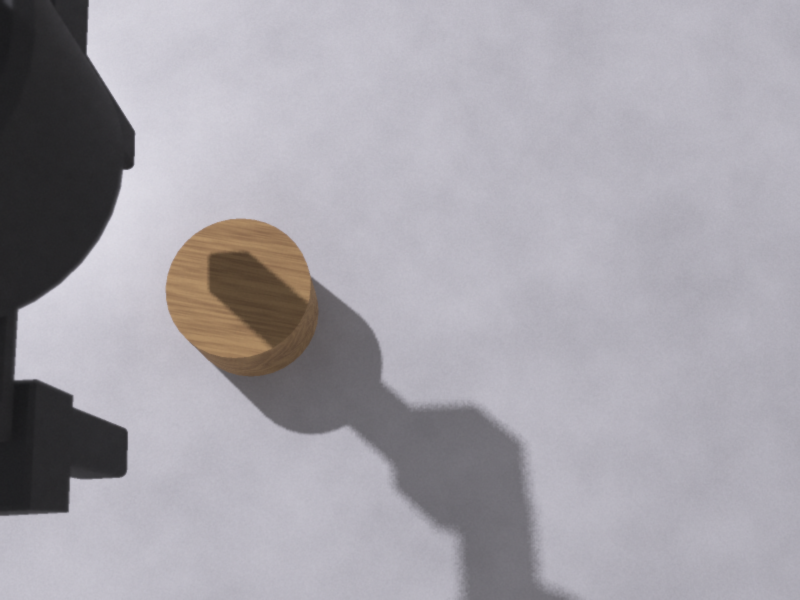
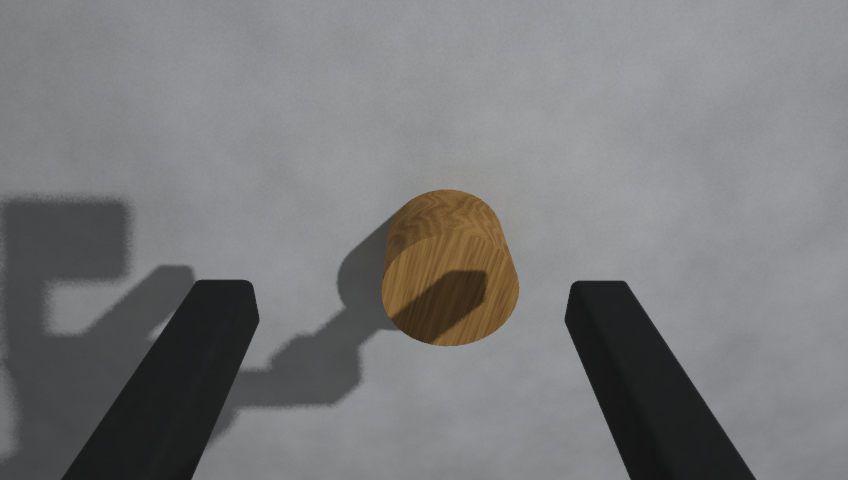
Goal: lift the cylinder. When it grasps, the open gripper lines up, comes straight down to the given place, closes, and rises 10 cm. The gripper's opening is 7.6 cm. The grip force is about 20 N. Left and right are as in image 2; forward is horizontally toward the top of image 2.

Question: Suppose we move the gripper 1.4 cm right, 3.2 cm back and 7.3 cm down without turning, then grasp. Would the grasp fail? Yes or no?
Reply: No

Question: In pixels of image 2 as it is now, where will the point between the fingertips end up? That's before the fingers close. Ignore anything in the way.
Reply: [449, 257]

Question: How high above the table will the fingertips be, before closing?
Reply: 0.9 cm
